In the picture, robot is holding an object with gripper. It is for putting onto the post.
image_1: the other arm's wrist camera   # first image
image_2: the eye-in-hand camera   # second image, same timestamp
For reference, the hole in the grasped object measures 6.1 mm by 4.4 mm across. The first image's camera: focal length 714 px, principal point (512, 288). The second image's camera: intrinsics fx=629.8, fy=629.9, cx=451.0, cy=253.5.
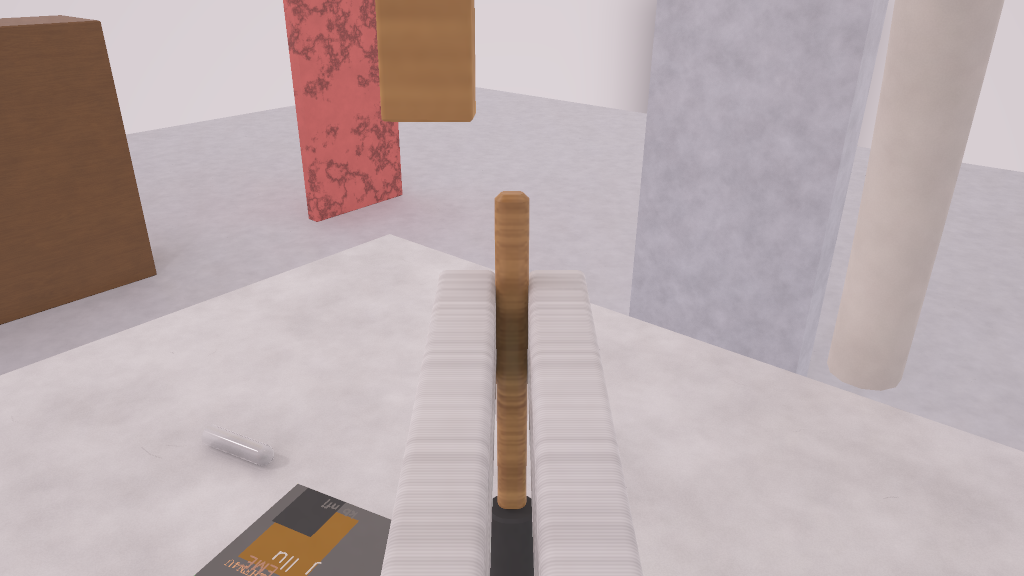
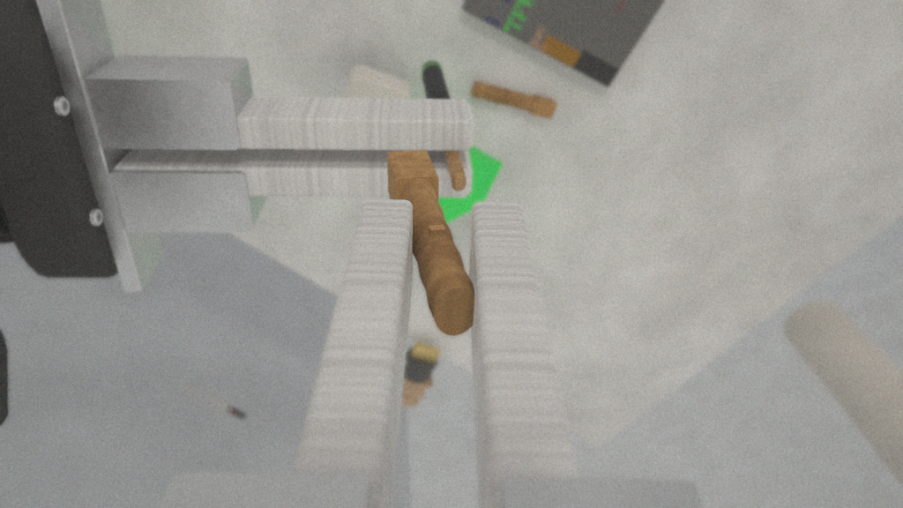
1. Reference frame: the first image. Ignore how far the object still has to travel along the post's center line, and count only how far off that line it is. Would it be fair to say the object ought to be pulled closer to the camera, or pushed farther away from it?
pushed
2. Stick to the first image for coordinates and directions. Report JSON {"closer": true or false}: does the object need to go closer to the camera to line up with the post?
{"closer": false}
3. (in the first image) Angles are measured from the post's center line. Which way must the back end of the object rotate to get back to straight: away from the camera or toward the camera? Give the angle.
Toward the camera, 6°
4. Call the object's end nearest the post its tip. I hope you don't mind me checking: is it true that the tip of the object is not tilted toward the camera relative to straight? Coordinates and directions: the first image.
No
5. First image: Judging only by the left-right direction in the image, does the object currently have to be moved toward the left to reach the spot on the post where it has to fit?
No
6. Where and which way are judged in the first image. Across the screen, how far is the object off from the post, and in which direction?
11 mm to the left
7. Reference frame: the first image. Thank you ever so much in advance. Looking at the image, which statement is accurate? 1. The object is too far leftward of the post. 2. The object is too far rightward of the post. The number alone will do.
1
